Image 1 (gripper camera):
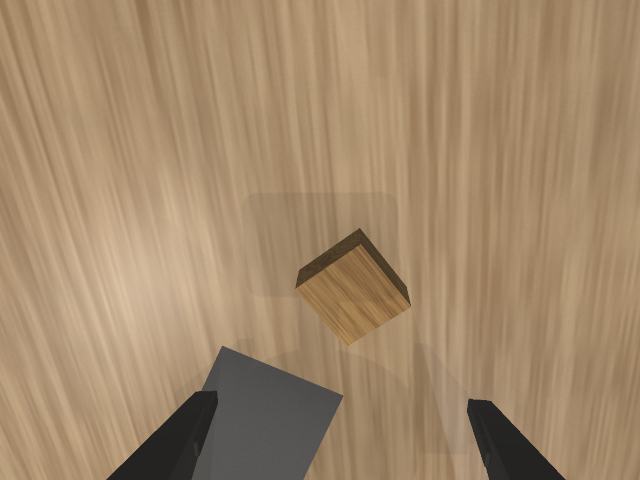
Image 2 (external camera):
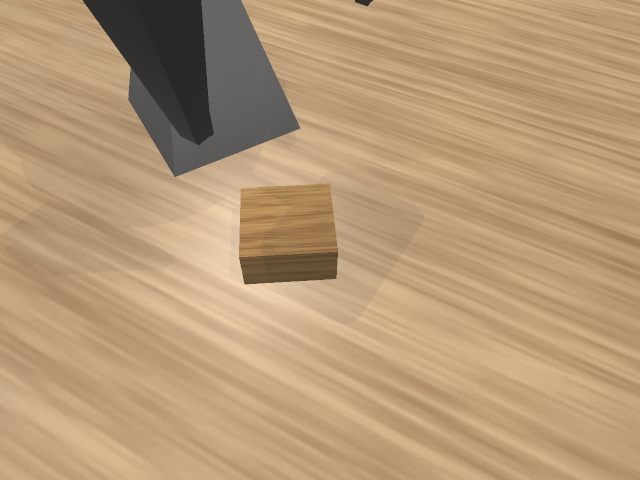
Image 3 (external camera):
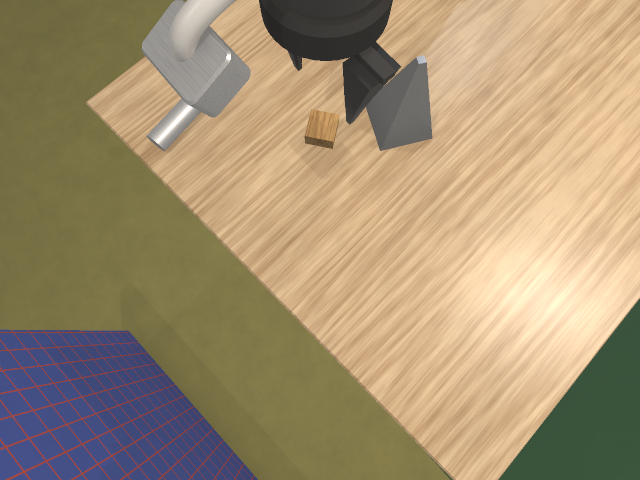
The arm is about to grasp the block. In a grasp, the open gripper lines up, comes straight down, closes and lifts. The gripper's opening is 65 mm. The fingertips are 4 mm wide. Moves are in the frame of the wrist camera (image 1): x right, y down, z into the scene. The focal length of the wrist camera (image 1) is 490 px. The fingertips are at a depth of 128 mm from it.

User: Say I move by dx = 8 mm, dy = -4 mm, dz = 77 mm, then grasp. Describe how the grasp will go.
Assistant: It slips out as the fingers close.

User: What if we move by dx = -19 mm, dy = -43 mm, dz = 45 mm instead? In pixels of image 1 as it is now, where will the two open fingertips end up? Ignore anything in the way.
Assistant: (191, 236) and (375, 239)
